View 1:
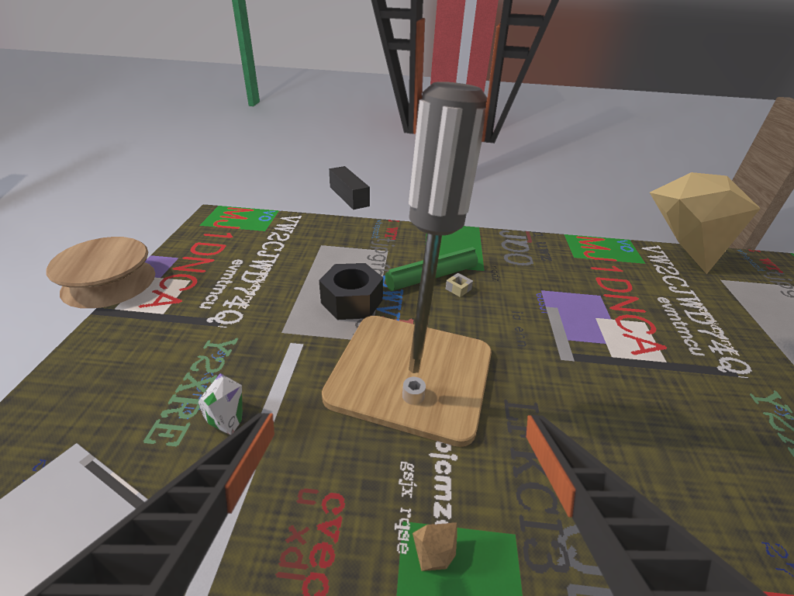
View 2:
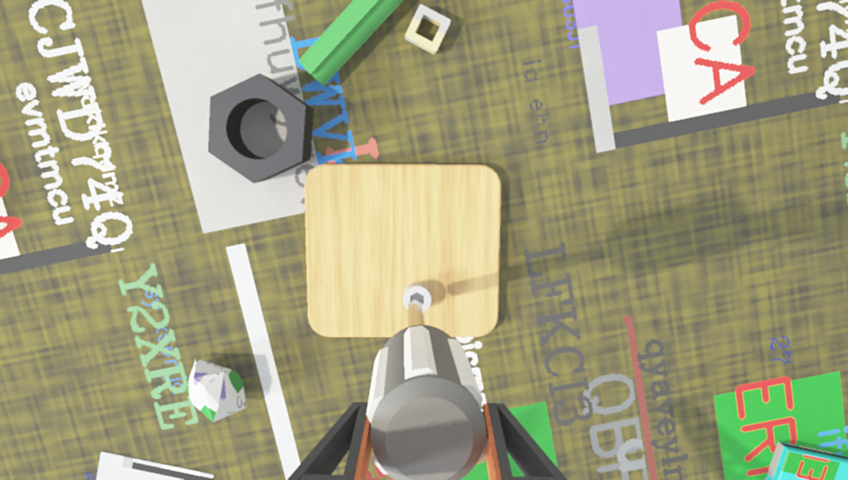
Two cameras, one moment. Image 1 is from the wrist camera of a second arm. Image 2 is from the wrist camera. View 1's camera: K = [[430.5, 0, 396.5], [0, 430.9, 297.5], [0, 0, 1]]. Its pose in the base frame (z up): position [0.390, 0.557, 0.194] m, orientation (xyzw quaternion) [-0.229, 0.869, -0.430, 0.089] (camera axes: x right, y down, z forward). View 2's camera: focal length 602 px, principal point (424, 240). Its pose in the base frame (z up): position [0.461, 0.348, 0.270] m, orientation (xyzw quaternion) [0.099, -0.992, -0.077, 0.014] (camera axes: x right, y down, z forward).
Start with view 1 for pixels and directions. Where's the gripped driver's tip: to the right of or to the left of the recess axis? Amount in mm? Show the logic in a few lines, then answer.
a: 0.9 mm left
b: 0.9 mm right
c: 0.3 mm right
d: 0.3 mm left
Leading end at (414, 369), recess at (414, 385)
Gap along the axis ≈ 11.8 mm
Pushed straight in, it lands at (412, 384)
Its miss has a component of 1.7 px left
Scale that way ≈ 1.86 px/mm
Offset = 1.7 / 1.86 = 0.9 mm
Final answer: a

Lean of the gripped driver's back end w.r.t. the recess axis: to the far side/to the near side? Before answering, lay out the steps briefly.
If it were straight, the gripped driver would be seen about 43° from end-on
It's seen about 47° from end-on
Its back end leans 47 - 43 = 4° to the far side, so its leading end points to the near side
Final answer: far side

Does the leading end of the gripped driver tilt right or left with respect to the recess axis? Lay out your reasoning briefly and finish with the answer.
Leading end at (414, 369)
50 mm back along its center line: (426, 289)
If it were straight, that would be at (421, 293)
The difference has a component of 4.2 px right
At about 2.21 px/mm, that's 4.2 / 2.21 = 1.9 mm
Its back end leans asin(1.9 / 50) = 2° that way, so its leading end points left
Final answer: left
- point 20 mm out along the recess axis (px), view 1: (417, 359)
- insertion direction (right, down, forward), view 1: [-0.04, 0.79, 0.61]
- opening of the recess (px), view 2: (416, 299)
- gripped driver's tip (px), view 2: (414, 306)
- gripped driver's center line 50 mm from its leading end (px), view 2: (417, 335)
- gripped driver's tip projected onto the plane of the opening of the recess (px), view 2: (414, 299)

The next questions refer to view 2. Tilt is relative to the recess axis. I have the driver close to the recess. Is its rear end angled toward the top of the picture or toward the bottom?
Top

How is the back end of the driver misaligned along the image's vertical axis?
Tilted up

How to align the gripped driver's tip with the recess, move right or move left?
right
